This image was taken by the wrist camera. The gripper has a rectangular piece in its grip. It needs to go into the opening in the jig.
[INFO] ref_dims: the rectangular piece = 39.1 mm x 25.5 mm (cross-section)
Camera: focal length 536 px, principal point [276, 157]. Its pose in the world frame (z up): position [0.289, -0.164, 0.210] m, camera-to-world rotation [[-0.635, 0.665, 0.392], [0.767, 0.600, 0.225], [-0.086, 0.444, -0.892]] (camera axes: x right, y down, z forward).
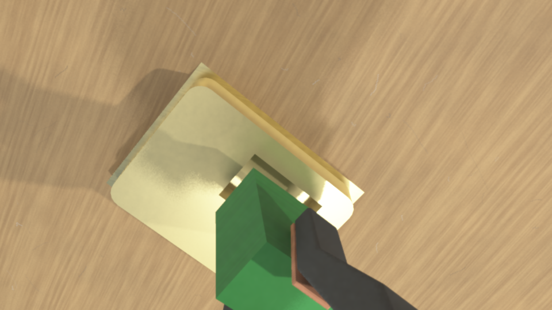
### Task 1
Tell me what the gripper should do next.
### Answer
Swing the rectangular piece's back end 6.9° left, pivoting on its tip. Then slide it straight in.

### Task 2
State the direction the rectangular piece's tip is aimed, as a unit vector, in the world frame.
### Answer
[0.20, -0.09, -0.98]

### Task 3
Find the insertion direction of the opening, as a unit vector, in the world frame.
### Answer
[0.11, 0.00, -0.99]

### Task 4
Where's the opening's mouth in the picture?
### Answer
[270, 200]

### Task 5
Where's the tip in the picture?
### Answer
[270, 214]

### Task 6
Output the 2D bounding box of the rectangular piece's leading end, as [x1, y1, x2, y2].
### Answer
[215, 167, 323, 259]

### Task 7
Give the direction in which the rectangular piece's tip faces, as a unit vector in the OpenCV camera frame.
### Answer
[-0.11, -0.35, 0.93]

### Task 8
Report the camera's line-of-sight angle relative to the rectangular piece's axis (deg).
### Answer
27.5°

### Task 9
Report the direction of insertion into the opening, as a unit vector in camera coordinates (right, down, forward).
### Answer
[0.01, -0.37, 0.93]

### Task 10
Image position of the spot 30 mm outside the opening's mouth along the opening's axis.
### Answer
[268, 233]

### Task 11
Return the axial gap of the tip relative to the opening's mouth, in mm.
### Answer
14 mm

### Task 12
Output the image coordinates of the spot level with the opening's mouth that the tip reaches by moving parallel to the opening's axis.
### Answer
[270, 200]
